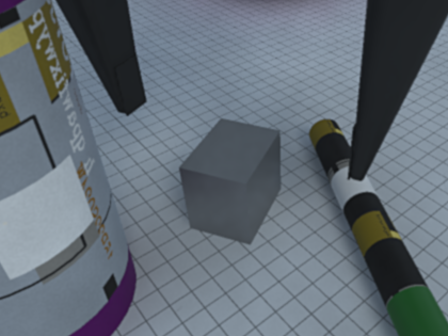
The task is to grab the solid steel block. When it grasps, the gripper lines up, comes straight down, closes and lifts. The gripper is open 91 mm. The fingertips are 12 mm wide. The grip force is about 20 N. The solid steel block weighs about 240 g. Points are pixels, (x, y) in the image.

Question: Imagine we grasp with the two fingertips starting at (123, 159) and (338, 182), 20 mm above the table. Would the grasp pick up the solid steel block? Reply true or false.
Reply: true
